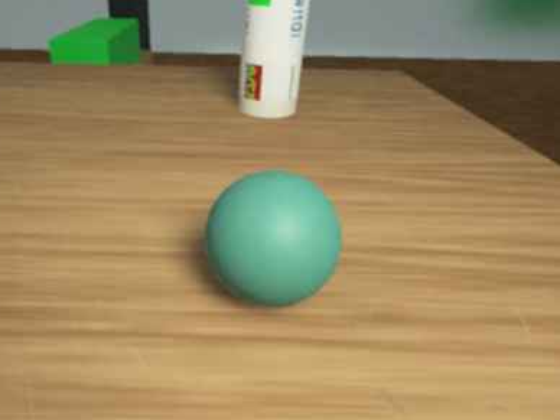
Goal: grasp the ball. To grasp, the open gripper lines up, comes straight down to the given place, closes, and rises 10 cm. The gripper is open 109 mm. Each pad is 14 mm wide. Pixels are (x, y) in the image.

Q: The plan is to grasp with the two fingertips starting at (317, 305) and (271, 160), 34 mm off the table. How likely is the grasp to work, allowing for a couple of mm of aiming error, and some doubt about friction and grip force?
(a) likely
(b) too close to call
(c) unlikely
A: a
